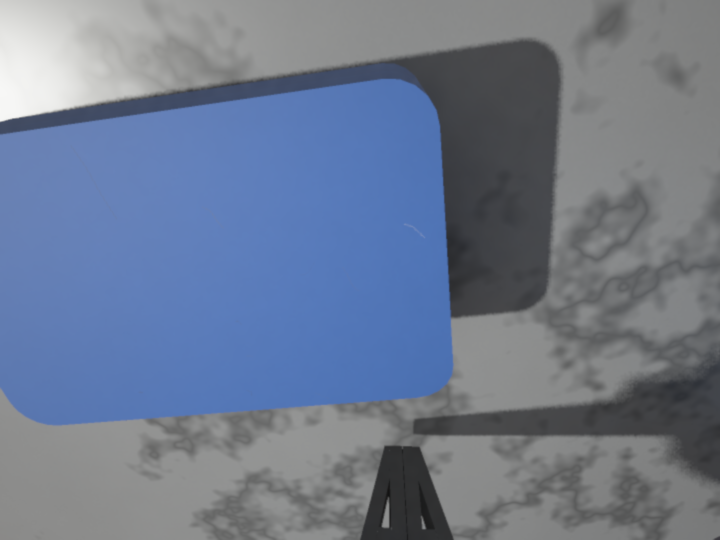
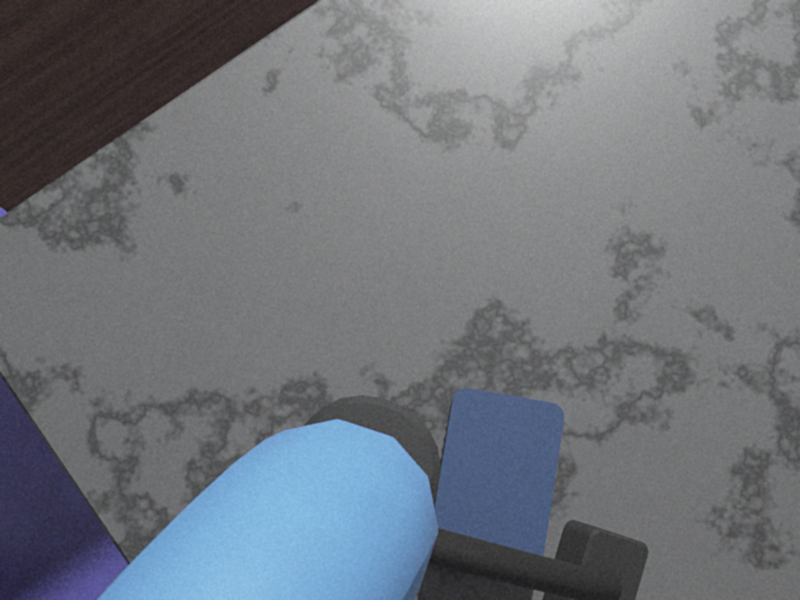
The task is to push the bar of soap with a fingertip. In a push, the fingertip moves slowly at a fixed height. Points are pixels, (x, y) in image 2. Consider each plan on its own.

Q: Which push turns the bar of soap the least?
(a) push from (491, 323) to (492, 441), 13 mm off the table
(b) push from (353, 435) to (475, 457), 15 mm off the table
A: (a)

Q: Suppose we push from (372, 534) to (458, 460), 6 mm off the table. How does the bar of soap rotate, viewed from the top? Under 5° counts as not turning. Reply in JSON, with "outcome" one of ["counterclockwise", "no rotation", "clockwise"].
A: {"outcome": "clockwise"}

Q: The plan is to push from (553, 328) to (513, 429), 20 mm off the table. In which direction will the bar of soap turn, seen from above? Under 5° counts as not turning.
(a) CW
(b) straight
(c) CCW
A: b

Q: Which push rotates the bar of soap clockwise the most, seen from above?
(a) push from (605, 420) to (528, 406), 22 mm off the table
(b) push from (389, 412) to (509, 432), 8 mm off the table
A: (b)
